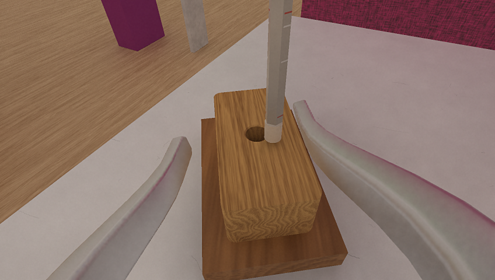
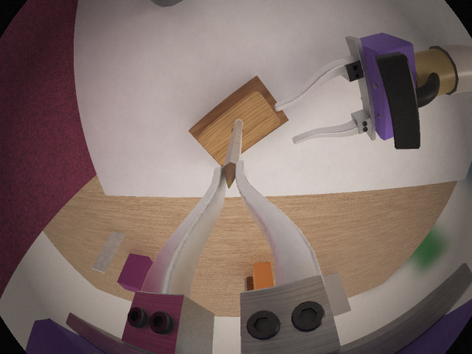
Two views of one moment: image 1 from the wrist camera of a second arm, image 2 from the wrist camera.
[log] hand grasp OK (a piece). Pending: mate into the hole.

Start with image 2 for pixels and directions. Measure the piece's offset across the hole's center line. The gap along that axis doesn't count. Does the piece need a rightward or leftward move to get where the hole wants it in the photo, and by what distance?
Leftward, 2 mm

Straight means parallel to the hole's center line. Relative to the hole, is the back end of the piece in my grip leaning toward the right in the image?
No

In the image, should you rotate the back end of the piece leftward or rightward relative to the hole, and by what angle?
Rightward, 2.9°

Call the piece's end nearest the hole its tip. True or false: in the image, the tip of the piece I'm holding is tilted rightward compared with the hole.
True

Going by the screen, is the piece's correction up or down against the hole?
The correction is down on the screen.
